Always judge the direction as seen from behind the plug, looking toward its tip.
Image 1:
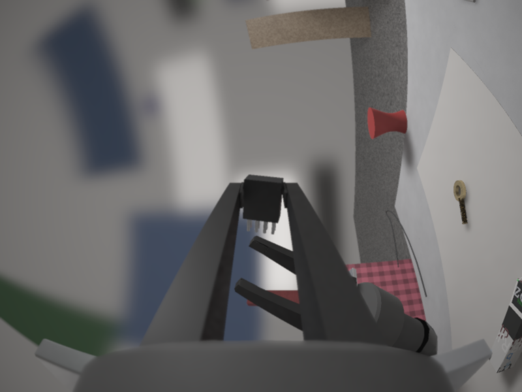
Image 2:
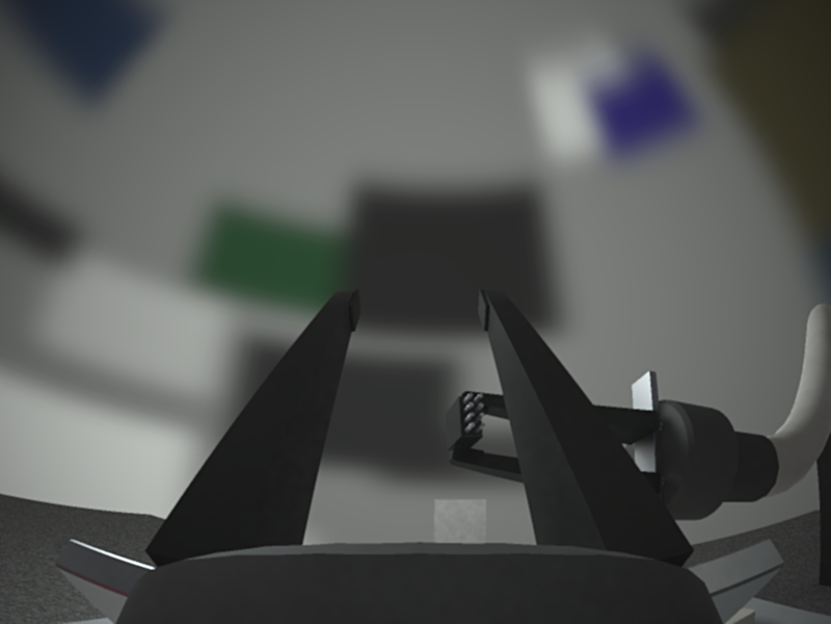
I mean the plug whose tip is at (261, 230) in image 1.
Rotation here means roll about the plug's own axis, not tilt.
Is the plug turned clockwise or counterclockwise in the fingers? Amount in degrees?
clockwise, 10.7°

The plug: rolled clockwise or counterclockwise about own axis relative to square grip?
clockwise

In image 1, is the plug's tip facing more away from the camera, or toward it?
away
